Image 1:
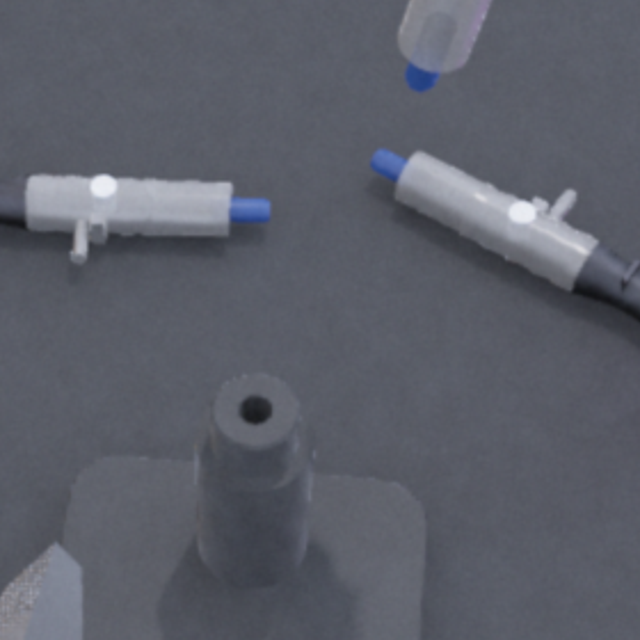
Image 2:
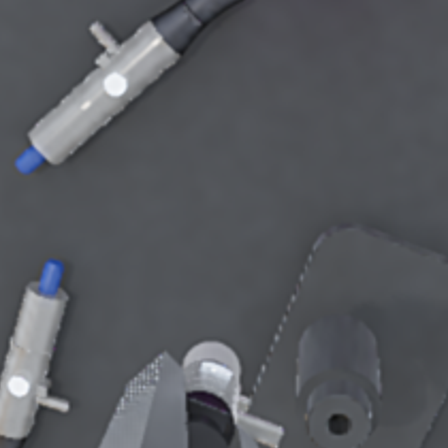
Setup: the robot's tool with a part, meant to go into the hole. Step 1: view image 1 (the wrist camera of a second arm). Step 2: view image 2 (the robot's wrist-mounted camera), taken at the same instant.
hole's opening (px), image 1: [255, 409]
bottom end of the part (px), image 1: [418, 82]
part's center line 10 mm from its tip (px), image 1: [444, 17]
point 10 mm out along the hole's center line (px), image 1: [256, 363]
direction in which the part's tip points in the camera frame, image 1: [-0.12, 0.45, 0.89]
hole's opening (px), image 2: [338, 425]
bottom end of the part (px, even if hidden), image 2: [213, 361]
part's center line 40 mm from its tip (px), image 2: [196, 434]
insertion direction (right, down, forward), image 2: [0.09, -0.37, 0.92]
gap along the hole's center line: 30.0 mm
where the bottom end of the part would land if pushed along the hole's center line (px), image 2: [228, 291]
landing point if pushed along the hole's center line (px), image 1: [396, 248]
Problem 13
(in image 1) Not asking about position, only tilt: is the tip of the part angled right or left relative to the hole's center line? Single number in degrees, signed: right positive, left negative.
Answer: -9.9
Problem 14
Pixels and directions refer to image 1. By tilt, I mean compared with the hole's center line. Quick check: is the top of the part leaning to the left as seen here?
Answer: No.
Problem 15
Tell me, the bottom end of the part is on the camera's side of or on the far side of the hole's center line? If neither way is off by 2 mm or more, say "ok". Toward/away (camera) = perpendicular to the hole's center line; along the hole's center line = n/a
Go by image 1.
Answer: far side
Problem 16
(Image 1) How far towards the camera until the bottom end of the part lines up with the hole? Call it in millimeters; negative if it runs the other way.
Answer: 24.9
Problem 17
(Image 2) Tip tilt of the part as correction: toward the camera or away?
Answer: As correction, the tip should be tilted 10.0° toward the camera.
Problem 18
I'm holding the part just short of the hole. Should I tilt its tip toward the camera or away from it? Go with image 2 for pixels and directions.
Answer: Toward the camera.
